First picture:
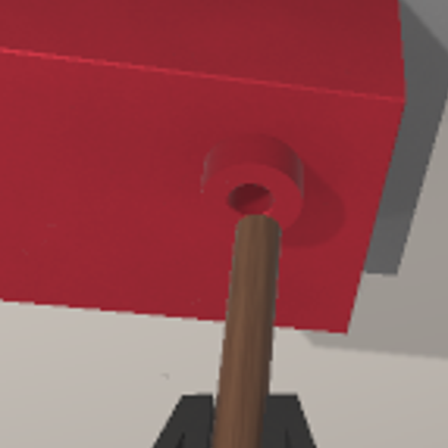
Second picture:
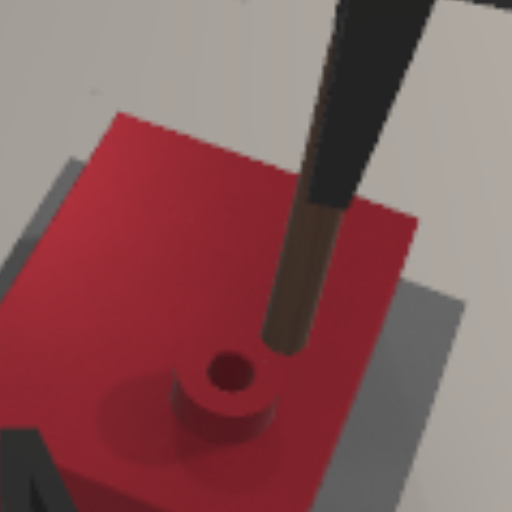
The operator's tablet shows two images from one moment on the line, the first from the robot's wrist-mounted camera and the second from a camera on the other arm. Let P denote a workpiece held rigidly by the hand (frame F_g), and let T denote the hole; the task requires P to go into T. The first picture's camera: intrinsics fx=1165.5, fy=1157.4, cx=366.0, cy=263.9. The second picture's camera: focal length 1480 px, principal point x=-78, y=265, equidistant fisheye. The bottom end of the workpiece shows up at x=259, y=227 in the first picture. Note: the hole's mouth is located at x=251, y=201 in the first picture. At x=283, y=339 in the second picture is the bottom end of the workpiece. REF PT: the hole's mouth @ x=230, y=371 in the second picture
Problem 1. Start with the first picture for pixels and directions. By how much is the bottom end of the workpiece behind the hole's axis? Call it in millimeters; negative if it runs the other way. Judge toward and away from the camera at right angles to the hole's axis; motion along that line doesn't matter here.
-5.7
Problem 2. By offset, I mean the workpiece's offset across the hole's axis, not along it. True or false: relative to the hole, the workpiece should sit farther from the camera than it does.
True
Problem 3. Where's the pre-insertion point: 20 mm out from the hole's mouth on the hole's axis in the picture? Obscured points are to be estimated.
x=244, y=307
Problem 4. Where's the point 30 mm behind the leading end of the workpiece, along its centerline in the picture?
x=241, y=412
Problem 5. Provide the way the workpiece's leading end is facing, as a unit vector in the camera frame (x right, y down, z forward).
[0.00, -0.72, 0.70]
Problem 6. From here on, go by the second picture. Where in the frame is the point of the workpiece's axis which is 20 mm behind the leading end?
x=313, y=225
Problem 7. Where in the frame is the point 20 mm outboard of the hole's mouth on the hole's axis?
x=254, y=270
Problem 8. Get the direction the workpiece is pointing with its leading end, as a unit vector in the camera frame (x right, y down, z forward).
[0.01, 0.67, 0.74]
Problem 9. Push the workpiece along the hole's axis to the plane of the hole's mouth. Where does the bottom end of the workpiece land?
x=268, y=391
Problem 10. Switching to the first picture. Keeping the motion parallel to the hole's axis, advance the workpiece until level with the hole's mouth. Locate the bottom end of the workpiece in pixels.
x=262, y=172
